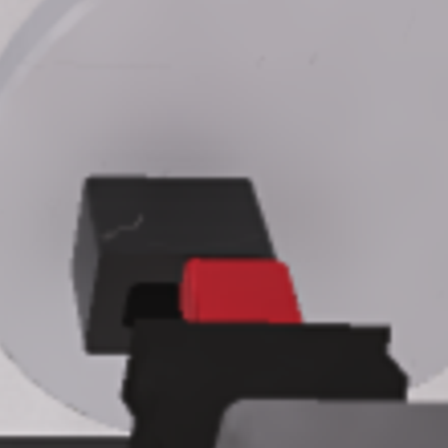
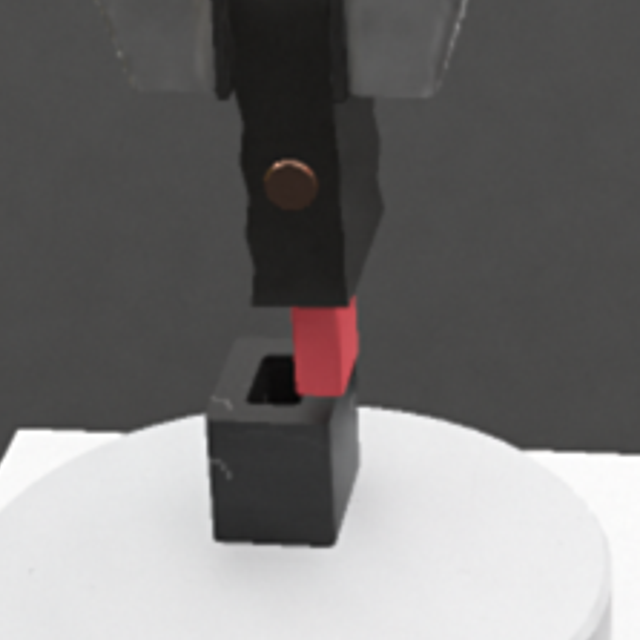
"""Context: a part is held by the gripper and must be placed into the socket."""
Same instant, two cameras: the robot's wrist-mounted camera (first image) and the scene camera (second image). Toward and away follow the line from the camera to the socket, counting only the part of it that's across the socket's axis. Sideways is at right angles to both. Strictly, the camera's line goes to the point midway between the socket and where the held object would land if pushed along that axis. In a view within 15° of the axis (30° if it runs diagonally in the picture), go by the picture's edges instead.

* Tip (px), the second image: [327, 373]

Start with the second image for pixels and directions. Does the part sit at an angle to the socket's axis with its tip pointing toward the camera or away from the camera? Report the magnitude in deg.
Toward, 1°
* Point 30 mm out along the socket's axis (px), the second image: [260, 12]
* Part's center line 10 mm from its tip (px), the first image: [253, 364]
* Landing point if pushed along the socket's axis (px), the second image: [329, 400]
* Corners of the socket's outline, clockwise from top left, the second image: [263, 353], [317, 355], [299, 406], [243, 404]

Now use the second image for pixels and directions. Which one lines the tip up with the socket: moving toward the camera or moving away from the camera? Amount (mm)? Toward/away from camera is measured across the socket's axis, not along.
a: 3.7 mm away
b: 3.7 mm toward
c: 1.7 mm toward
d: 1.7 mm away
a

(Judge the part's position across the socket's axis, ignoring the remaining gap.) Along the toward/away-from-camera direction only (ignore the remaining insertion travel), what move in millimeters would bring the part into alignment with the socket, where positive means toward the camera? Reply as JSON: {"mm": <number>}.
{"mm": -3.7}
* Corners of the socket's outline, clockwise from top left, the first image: [129, 282], [237, 284], [226, 330], [121, 328]
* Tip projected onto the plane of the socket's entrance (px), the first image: [227, 261]
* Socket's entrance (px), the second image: [281, 379]
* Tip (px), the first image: [232, 279]
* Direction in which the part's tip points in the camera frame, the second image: [0.06, 0.91, 0.41]
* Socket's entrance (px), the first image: [178, 306]
